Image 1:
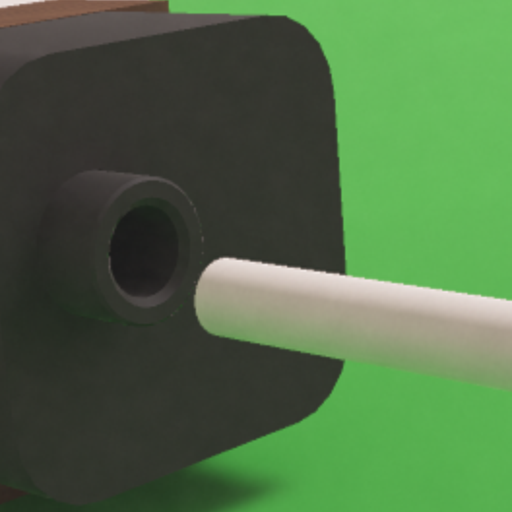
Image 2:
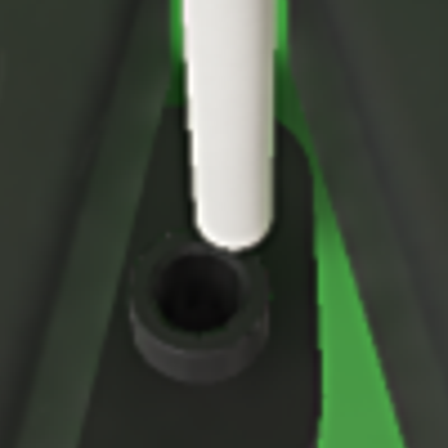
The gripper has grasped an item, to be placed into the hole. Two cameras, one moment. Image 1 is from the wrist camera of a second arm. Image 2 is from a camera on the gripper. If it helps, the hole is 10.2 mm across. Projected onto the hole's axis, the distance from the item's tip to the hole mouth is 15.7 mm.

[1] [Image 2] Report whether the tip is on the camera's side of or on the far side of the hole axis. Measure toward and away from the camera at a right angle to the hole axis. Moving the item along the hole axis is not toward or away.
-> Far side
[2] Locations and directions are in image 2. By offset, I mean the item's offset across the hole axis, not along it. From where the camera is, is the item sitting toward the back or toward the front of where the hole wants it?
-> back
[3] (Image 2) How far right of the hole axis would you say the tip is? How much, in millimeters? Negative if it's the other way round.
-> +4
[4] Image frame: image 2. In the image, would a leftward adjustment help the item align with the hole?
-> Yes
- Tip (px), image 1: (223, 297)
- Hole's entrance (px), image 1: (150, 252)
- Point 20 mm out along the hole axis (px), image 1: (281, 272)
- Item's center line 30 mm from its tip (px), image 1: (451, 336)
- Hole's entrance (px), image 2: (198, 289)
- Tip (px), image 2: (234, 214)
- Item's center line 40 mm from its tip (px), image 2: (229, 18)
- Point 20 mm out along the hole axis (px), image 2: (193, 215)
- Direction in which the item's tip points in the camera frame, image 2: [0.00, 0.64, 0.77]
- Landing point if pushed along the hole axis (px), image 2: (235, 272)
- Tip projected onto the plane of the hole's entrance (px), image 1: (122, 279)
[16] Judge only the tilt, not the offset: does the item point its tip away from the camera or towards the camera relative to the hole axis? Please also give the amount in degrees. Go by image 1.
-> 0.0 degrees
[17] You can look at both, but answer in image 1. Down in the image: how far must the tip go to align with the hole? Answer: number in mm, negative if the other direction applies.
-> -3
